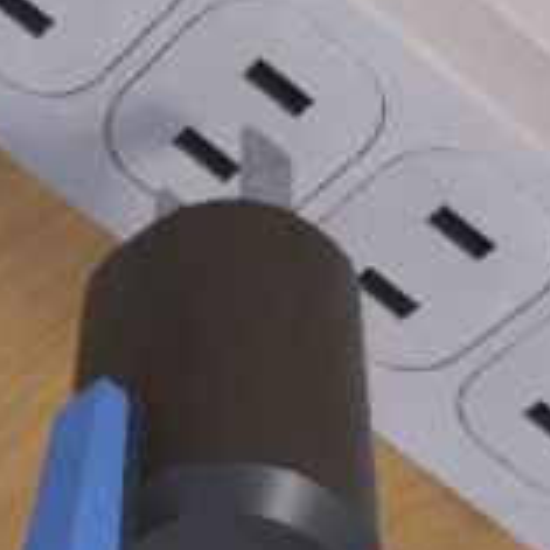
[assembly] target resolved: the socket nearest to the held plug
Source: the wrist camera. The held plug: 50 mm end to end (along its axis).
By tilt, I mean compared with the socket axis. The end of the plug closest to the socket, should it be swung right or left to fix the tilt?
It should be swung right.

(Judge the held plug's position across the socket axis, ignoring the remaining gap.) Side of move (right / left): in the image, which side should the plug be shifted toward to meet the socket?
Right

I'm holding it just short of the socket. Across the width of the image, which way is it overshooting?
To the left.

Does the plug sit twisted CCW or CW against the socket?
It sits twisted 6° CW.

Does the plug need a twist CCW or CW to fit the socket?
It needs a 6° twist CCW.

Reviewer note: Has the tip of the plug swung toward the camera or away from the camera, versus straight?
The tip has swung 5° toward the camera.

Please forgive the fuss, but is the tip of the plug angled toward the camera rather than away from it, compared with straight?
Yes

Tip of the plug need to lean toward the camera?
No
